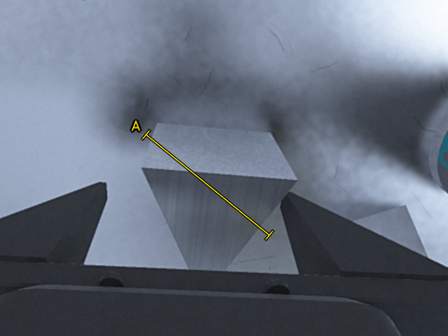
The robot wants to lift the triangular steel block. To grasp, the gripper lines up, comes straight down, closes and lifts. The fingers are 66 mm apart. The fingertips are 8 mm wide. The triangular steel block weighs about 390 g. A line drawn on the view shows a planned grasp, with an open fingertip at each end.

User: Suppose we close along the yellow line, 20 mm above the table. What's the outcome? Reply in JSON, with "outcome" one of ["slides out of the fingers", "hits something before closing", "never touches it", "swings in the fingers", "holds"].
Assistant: {"outcome": "holds"}
